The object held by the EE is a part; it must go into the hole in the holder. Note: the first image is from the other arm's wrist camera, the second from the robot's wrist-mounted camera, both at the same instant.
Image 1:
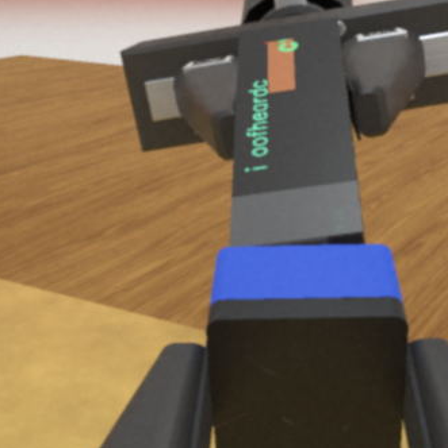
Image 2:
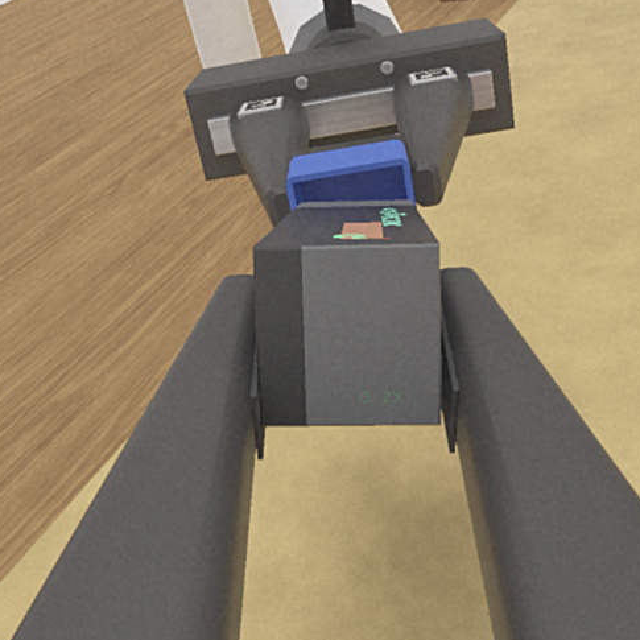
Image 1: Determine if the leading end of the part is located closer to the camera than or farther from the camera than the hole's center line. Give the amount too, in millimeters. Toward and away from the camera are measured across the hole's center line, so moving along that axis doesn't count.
farther, 1.9 mm
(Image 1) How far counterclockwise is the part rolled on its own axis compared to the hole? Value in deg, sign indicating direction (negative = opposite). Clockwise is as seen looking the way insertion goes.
-8
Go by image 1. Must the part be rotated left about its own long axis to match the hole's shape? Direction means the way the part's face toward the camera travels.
no
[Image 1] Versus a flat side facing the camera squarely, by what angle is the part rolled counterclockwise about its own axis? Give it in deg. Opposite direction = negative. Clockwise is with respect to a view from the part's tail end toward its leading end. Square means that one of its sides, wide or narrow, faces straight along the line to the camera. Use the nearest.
-7
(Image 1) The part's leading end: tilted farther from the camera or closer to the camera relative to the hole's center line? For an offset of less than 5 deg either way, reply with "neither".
farther
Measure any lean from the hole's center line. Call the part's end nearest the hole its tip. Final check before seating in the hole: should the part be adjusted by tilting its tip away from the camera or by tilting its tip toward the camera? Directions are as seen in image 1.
It should be adjusted by tilting its tip 15° toward the camera.
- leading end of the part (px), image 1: [305, 287]
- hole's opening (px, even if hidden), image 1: [305, 319]
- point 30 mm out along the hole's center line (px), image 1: [302, 246]
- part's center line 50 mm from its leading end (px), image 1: [299, 144]
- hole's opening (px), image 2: [356, 225]
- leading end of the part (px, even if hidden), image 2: [357, 254]
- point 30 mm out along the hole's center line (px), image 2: [358, 272]
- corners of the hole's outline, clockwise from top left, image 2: [291, 183], [402, 164], [418, 266], [312, 283]
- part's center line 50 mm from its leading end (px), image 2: [353, 291]
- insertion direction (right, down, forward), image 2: [0.01, -0.38, 0.92]
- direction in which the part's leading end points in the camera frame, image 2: [0.04, -0.13, 0.99]
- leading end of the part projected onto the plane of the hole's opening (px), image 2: [356, 232]
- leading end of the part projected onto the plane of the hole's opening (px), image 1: [307, 328]
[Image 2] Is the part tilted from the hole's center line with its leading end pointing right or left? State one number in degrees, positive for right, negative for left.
1
